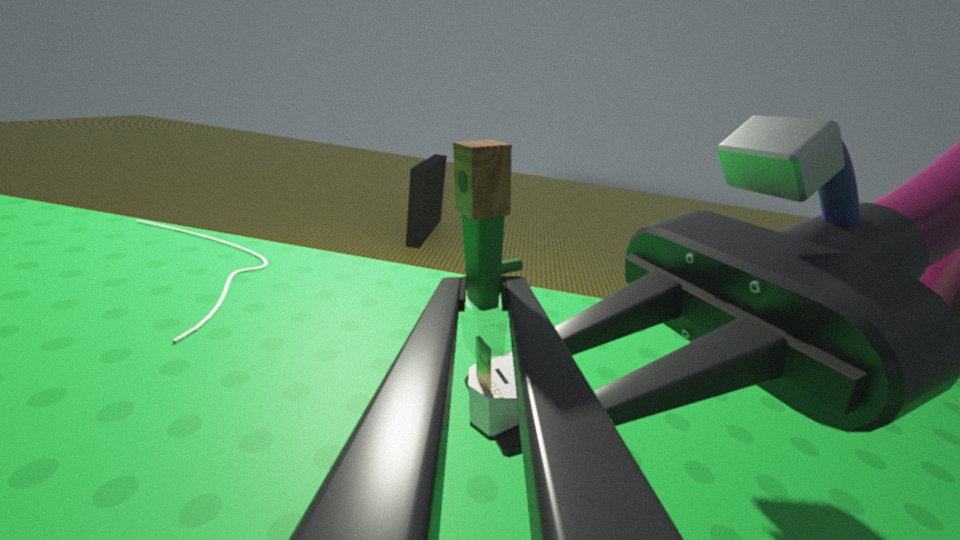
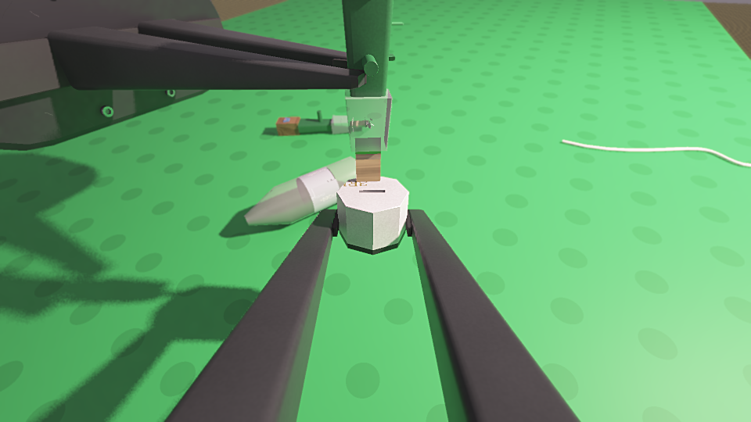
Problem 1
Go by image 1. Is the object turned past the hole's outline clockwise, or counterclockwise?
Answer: counterclockwise

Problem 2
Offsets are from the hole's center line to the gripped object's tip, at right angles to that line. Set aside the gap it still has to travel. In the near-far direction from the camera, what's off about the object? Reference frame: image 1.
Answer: It's too near the camera.

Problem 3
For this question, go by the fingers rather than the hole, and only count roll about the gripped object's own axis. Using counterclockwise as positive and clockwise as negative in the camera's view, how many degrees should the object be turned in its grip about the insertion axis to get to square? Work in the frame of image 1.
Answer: -26°

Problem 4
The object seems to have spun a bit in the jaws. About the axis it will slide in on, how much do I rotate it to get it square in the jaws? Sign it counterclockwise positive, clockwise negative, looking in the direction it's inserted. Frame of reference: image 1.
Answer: -26°

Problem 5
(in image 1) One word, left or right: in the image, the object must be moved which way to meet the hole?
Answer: right

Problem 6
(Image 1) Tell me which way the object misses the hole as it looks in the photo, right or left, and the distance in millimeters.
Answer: Left, 7.1 millimeters
